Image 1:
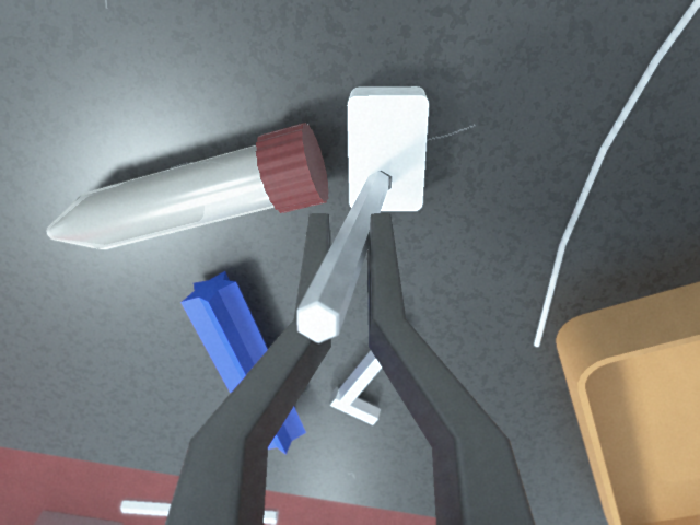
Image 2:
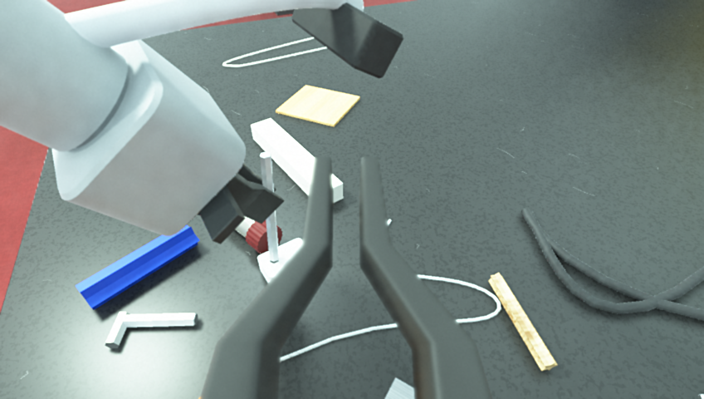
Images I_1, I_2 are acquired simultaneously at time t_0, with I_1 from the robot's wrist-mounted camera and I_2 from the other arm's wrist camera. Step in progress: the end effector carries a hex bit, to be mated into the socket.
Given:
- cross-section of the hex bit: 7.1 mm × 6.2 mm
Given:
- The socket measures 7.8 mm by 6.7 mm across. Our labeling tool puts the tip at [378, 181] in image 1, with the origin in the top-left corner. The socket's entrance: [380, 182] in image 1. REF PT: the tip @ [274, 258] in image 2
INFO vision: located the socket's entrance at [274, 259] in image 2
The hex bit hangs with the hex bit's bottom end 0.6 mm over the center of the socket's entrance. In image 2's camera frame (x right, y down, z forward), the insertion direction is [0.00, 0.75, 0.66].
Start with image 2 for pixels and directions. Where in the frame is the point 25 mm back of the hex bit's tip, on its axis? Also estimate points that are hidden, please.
[272, 231]
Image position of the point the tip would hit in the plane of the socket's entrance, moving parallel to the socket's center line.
[274, 259]
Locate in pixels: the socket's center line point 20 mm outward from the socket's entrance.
[270, 241]
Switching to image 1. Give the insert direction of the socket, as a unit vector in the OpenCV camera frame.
[0.06, -0.50, 0.86]
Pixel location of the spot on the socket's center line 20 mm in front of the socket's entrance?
[380, 209]
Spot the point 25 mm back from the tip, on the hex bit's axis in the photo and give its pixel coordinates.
[368, 206]
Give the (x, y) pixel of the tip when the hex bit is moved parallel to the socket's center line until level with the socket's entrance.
[378, 181]
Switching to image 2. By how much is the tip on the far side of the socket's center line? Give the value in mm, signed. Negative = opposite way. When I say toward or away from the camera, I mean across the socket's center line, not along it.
0.7
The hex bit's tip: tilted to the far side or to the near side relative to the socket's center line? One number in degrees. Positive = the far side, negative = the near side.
-7
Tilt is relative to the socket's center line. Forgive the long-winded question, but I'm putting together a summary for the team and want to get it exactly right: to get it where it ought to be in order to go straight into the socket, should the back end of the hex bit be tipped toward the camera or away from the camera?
Toward
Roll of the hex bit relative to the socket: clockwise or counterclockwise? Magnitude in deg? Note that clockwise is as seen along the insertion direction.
1 deg clockwise
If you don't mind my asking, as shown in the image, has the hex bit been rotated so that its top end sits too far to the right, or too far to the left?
Its top end sits 5° too far to the right.
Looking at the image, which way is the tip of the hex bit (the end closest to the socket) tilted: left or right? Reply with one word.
left
